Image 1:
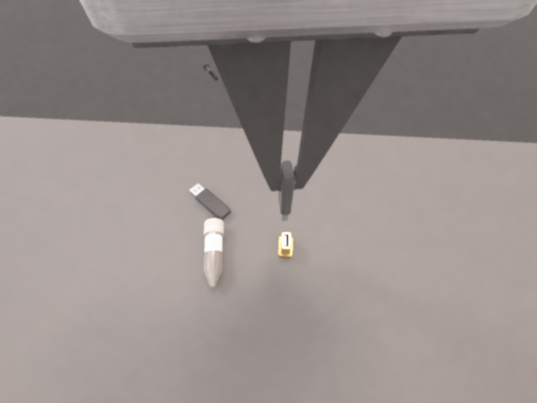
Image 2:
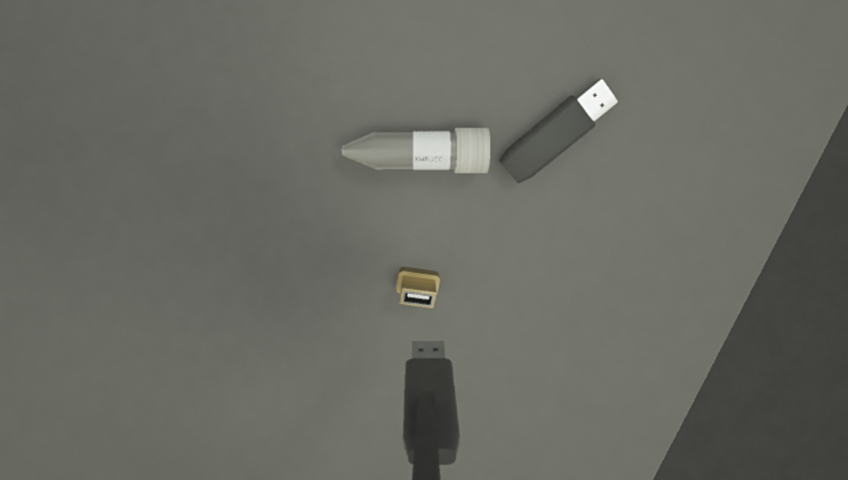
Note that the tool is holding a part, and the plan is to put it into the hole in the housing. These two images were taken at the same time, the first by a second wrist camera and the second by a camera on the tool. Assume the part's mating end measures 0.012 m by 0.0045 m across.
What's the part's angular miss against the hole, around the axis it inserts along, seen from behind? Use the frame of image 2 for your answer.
10 degrees counterclockwise

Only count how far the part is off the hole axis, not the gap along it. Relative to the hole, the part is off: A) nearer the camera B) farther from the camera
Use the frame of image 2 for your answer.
A

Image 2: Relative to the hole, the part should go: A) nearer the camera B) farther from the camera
B

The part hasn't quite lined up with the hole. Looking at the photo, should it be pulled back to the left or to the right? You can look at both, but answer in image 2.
It should be pulled back to the left.
